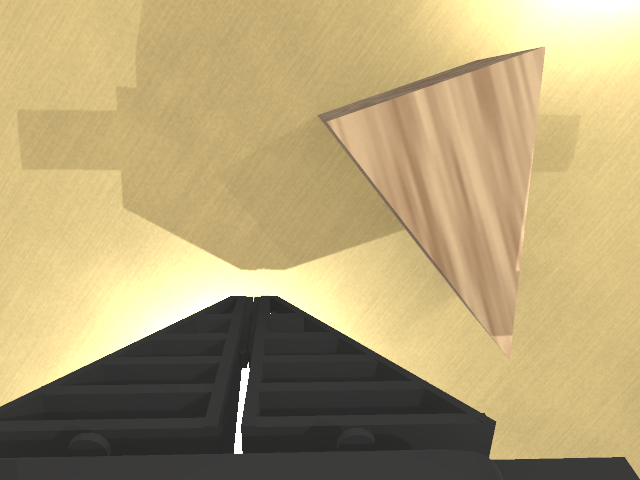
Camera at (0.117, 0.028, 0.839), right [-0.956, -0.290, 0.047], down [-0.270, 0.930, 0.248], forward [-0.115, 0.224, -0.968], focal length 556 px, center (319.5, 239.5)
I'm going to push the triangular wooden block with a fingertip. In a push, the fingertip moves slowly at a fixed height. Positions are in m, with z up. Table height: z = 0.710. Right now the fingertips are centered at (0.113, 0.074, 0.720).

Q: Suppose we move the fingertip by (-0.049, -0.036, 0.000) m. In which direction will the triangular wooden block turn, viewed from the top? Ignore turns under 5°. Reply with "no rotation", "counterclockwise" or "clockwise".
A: counterclockwise

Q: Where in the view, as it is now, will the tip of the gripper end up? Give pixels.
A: (511, 213)
